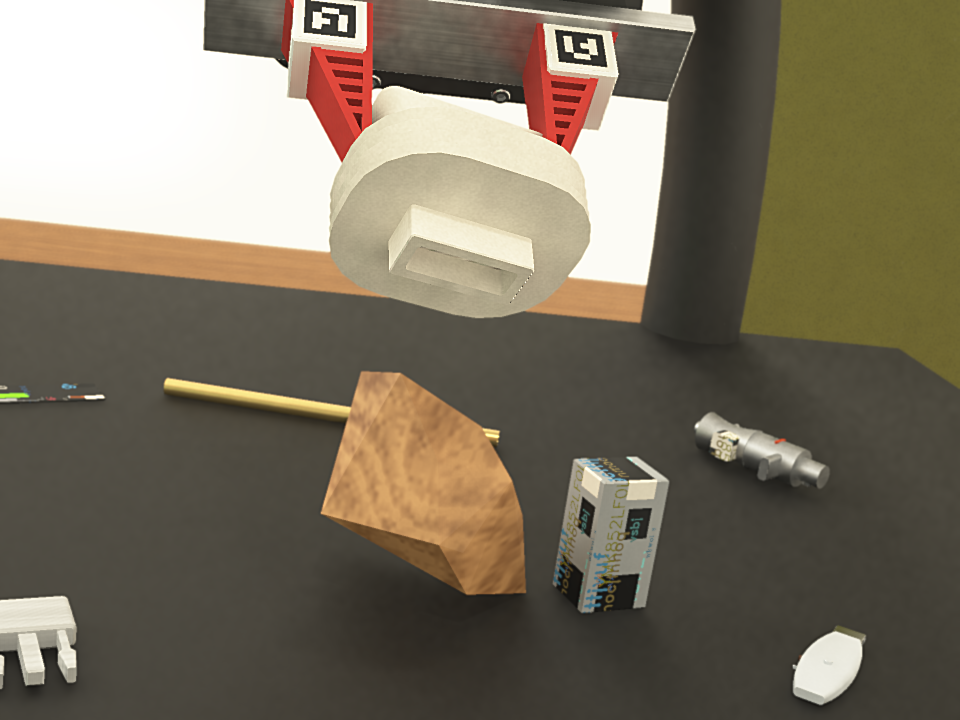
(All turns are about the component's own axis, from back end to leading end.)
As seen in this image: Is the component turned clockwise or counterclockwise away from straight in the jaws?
clockwise

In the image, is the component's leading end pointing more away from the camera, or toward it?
toward

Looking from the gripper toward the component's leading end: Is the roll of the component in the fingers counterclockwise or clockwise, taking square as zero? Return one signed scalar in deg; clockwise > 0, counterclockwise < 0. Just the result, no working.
-15

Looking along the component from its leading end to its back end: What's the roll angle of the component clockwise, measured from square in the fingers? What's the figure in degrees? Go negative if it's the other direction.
15
